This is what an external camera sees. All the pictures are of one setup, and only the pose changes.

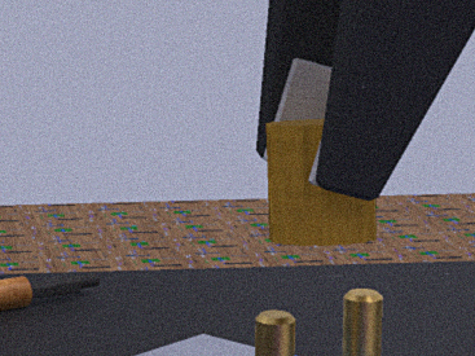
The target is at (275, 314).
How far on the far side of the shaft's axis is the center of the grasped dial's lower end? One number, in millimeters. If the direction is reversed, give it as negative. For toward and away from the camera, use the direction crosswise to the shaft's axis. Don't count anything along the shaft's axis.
-5.6
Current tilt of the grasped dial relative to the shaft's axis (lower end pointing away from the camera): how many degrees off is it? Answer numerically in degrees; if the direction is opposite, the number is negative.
-6
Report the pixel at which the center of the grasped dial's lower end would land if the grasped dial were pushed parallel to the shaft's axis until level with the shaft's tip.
(320, 323)
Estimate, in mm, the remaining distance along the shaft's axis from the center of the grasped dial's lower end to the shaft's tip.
17.0 mm

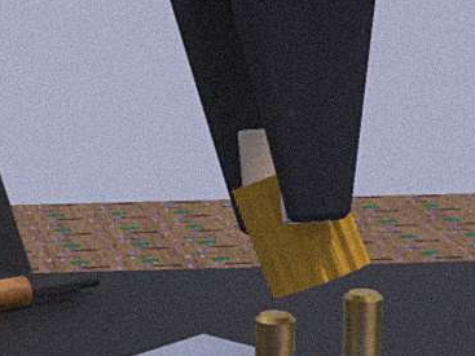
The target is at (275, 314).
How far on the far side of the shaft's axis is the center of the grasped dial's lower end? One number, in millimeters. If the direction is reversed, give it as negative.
+2.2
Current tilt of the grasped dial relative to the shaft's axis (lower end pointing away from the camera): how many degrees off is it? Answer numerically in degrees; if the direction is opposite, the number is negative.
-10
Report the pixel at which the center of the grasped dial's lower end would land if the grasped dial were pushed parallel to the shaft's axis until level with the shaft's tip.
(320, 312)
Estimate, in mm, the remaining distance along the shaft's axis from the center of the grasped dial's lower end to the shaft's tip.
6.8 mm

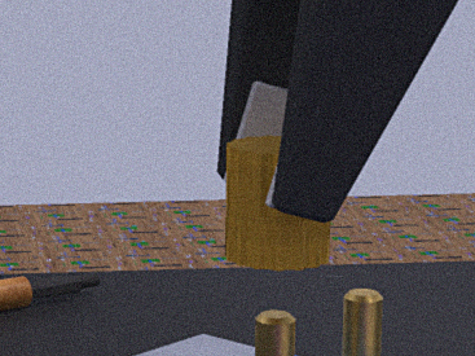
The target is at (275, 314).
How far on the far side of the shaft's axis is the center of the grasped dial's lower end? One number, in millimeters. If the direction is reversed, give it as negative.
0.0
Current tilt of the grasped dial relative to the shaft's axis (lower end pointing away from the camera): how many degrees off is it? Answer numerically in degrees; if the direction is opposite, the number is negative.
0
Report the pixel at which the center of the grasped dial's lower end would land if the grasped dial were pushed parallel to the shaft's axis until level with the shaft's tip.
(275, 314)
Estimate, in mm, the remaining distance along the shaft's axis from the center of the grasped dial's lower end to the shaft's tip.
11.6 mm

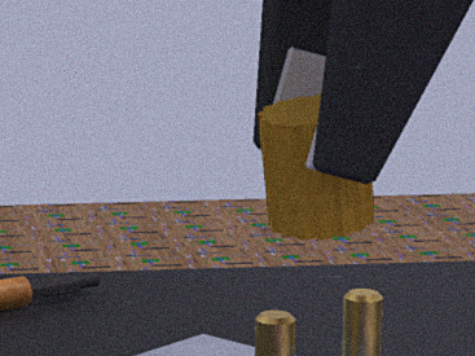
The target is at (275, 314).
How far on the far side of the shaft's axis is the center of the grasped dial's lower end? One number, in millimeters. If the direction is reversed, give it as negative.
-2.6
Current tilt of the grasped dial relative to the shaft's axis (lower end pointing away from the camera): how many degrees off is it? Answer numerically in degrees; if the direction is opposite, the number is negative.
+7
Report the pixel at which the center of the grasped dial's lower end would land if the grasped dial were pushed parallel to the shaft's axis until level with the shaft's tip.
(319, 319)
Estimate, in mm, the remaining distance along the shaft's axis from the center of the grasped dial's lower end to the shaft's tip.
19.8 mm

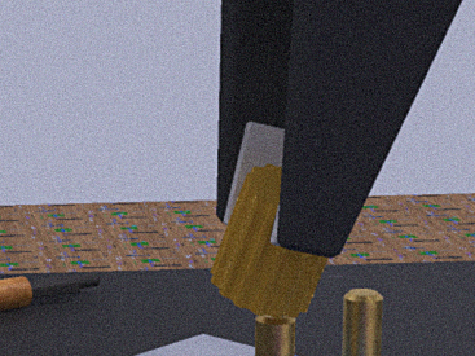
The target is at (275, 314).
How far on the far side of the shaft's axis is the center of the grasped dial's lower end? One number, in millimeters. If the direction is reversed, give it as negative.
-0.9
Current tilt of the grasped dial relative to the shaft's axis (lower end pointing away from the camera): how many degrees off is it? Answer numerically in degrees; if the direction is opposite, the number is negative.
+15
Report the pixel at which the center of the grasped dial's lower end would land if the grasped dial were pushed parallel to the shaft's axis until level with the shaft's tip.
(258, 314)
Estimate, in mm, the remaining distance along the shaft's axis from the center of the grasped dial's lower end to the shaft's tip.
5.4 mm

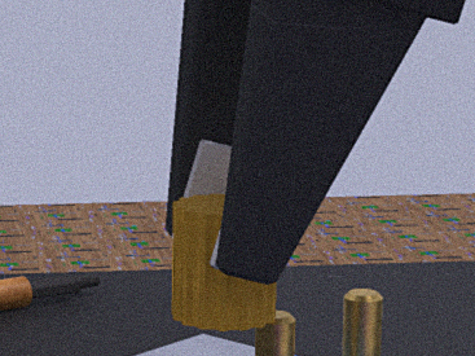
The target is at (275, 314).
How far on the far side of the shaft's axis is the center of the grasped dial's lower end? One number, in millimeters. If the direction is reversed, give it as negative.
-3.4
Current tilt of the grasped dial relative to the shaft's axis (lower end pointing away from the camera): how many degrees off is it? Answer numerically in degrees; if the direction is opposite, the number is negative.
0
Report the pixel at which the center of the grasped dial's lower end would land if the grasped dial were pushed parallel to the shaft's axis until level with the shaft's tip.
(223, 317)
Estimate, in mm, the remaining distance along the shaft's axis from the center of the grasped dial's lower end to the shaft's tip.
0.2 mm

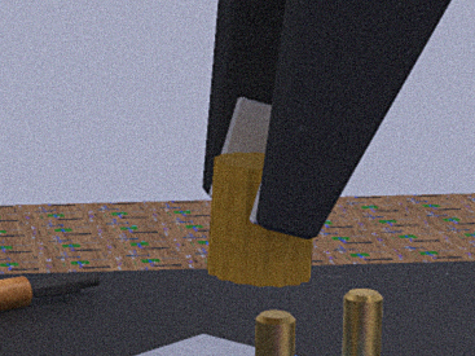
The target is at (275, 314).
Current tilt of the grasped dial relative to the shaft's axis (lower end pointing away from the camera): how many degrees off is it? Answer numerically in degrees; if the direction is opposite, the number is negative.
-1
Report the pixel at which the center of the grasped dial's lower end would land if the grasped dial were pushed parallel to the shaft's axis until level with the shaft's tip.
(257, 313)
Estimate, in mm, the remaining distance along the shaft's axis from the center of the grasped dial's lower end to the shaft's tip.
8.2 mm

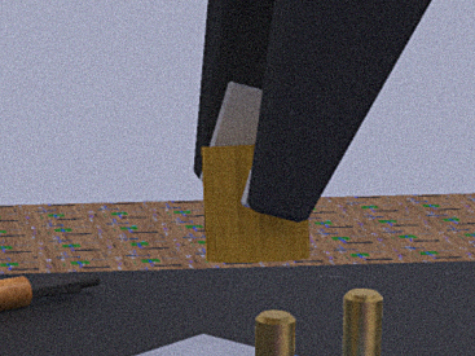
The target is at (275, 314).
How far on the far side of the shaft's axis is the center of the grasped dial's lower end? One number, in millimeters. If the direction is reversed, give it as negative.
+0.6
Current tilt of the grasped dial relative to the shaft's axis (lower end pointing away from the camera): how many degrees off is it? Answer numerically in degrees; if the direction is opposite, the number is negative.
-11
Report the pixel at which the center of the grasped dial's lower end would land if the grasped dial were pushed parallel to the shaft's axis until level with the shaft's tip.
(256, 312)
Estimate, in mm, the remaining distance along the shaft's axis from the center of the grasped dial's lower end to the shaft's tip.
11.0 mm
